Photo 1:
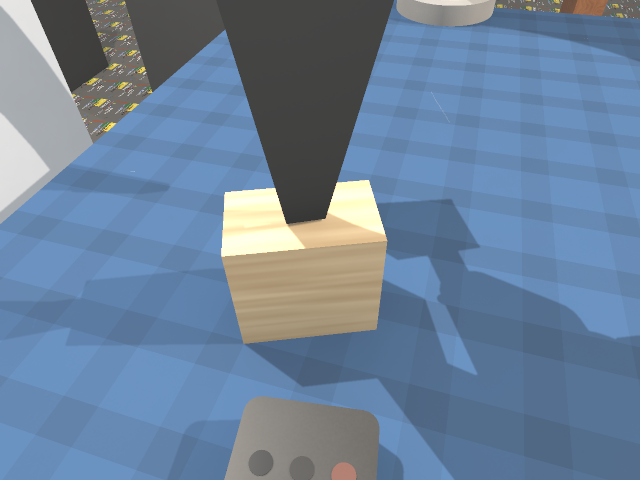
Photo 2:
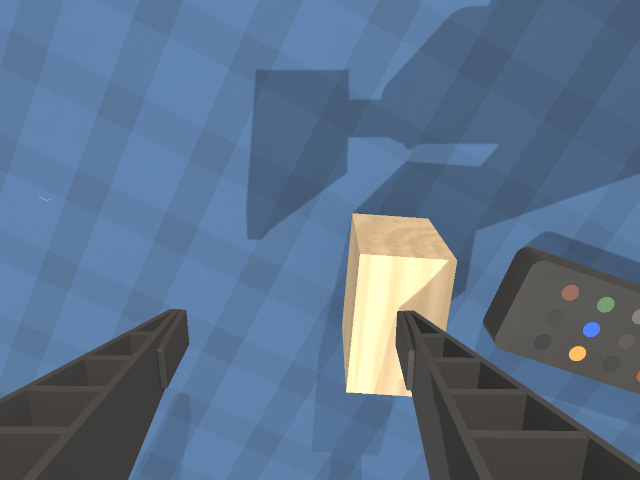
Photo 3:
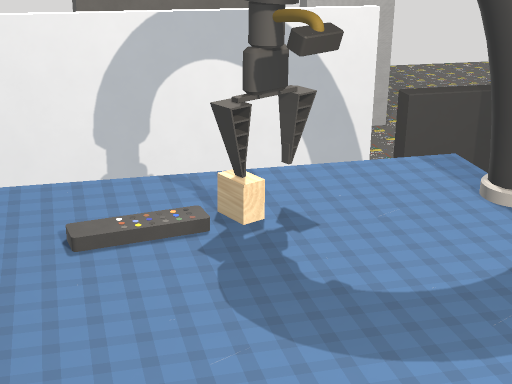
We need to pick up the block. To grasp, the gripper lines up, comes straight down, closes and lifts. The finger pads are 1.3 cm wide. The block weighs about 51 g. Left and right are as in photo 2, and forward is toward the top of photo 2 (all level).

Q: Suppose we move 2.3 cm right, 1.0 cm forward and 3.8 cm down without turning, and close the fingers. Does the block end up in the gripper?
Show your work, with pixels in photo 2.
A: Open fingertips: [267, 260] and [442, 261]
Their height above the table: 1.3 cm
Way in: clear.
The fingers overlap it by 3.7 cm from their tips.
Width at the pads: 3.3 cm
Once gripped, the pads press on it about 5° from head-on.
Weight: about 51 g
Center of mass: [390, 298], 1.1 cm horizontally from the middle of where it's gripped
The pads can hold that.
Answer: Yes.
